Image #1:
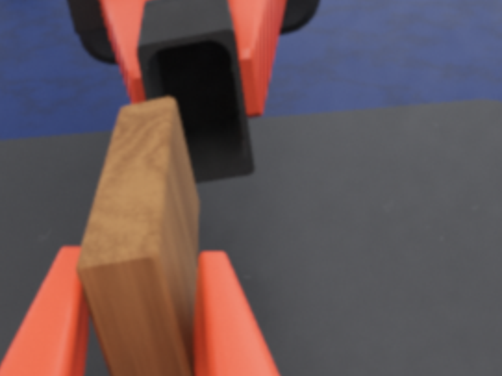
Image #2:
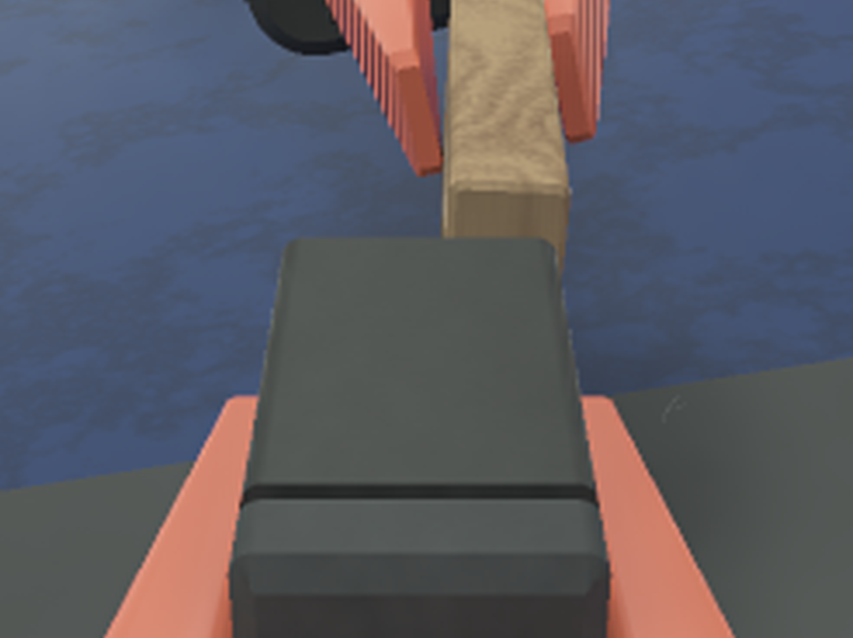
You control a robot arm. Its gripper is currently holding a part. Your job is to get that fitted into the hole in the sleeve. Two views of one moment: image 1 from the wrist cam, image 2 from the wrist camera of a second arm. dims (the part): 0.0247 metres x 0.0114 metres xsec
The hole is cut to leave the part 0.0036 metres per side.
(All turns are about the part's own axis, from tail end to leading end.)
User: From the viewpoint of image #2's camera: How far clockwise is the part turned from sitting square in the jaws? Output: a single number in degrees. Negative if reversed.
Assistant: 15
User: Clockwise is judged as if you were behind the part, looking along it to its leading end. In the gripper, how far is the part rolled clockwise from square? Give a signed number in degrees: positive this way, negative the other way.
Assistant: -15
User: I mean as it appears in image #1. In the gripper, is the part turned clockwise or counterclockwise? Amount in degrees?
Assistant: counterclockwise, 15°
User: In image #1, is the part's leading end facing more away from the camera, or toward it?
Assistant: away
